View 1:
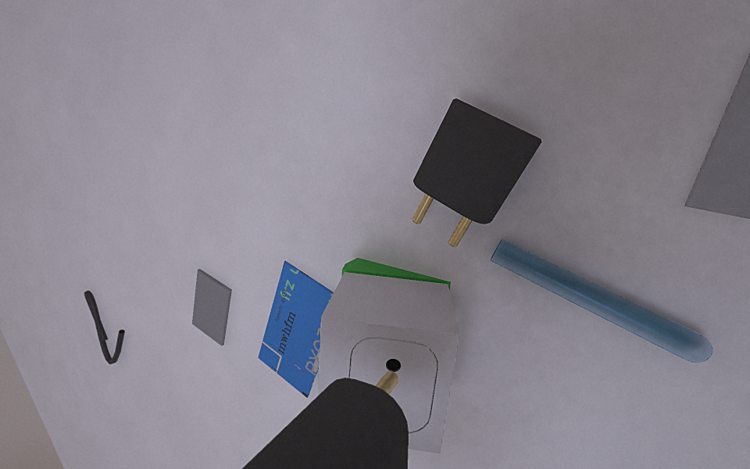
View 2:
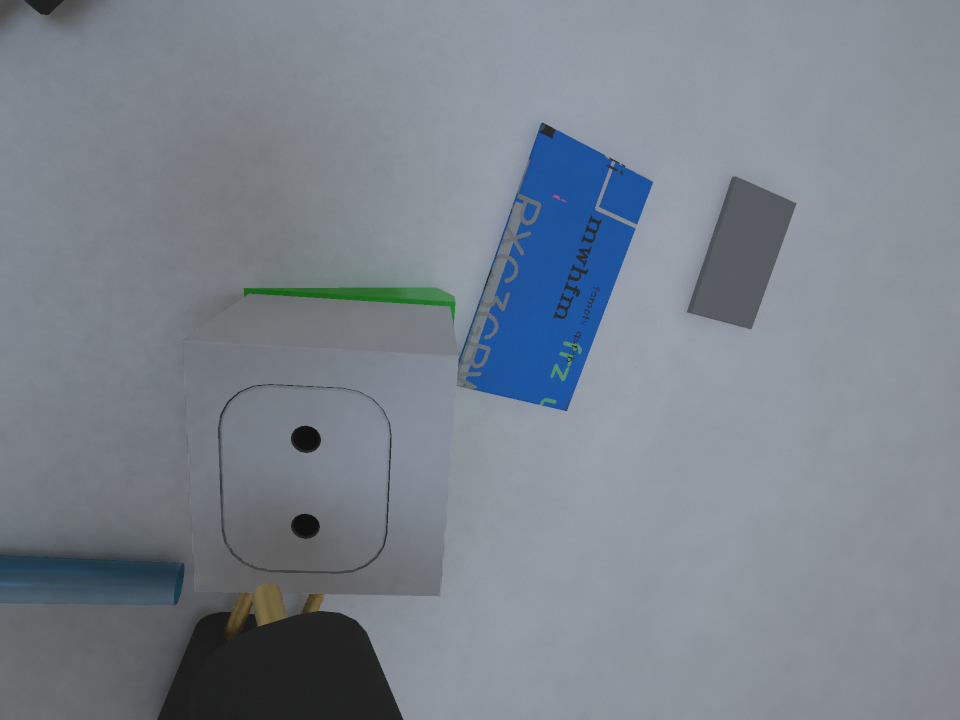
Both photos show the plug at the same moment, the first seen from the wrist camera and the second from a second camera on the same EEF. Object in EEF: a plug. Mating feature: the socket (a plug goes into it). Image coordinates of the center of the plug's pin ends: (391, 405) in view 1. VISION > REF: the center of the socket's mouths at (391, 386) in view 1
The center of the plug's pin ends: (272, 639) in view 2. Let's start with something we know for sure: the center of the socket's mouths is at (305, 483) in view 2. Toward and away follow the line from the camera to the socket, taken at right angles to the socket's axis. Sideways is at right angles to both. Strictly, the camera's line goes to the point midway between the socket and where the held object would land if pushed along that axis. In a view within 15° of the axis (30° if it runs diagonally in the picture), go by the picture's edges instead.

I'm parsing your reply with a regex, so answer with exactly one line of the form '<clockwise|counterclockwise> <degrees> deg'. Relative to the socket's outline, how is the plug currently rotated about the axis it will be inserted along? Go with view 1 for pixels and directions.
counterclockwise 5 deg
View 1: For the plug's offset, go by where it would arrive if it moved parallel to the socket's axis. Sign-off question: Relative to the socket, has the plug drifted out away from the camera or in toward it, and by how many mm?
In toward the camera, 14.5 mm
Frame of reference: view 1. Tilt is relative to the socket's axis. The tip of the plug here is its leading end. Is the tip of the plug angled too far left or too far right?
Too far right
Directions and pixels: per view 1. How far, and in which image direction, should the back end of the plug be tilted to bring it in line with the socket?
21° to the right
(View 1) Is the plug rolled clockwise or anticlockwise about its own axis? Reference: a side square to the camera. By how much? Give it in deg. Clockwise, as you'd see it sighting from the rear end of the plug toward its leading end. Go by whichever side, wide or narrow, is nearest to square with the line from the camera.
28° anticlockwise
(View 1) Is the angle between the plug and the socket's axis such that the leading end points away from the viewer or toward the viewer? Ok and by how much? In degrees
2° away
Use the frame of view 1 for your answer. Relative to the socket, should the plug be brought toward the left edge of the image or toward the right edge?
It should be brought toward the left edge.
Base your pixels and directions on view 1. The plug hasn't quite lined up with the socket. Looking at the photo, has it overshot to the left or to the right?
It has overshot to the right.
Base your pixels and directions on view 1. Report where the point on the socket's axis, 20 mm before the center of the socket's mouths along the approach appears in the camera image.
(387, 427)
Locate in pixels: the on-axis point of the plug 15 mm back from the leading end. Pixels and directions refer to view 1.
(368, 440)
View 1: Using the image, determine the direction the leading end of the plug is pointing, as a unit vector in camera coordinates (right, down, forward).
[0.46, -0.17, 0.87]
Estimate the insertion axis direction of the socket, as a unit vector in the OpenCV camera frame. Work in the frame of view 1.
[0.10, -0.26, 0.96]
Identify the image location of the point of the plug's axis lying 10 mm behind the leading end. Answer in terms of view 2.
(282, 685)
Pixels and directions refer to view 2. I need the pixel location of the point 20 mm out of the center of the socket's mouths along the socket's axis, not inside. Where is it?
(284, 540)
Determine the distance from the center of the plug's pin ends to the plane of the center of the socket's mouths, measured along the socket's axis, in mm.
26.6
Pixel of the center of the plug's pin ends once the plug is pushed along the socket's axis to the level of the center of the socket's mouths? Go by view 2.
(302, 547)
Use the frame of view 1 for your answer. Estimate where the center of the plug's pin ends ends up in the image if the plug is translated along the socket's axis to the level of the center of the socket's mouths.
(396, 353)
